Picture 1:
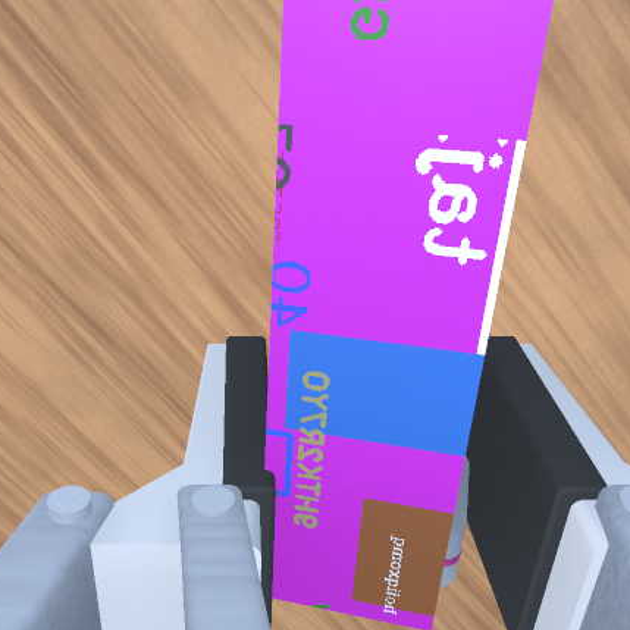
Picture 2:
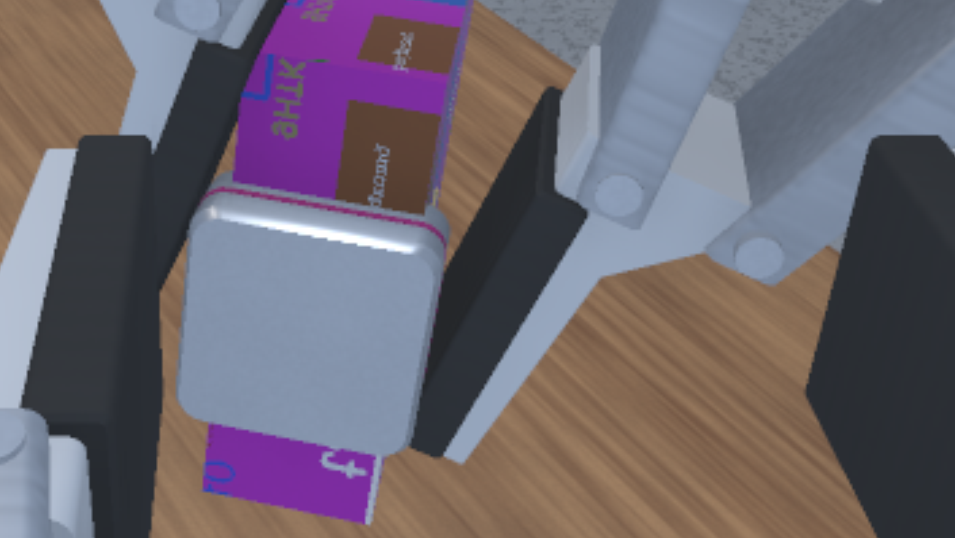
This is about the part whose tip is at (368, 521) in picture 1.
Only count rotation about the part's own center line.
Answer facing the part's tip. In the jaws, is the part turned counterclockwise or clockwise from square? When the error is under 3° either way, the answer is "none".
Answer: Counterclockwise

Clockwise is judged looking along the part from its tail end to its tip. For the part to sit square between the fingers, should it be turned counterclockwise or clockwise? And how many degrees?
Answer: Counterclockwise, 15.8°

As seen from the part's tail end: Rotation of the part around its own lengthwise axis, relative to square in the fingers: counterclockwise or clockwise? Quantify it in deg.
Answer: Clockwise, 15.8°

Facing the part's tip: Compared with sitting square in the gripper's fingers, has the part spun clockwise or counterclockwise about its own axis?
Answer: Counterclockwise

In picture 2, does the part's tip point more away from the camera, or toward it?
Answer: Toward
